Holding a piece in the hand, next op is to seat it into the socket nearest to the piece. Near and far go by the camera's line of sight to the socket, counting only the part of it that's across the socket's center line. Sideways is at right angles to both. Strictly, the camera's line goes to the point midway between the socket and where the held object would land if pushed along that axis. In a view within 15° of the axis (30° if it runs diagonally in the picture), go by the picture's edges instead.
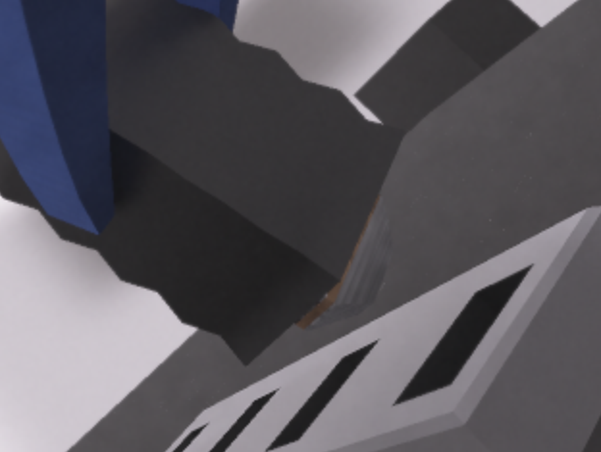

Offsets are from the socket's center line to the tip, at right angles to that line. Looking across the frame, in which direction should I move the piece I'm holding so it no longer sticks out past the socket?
To the right.
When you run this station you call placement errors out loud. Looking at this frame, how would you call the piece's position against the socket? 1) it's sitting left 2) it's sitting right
1
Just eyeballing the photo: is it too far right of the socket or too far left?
It's too far left.
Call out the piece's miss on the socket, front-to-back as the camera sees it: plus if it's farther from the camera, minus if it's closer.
+7.5 mm
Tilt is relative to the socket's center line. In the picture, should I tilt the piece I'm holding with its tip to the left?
Yes
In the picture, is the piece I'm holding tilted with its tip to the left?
No
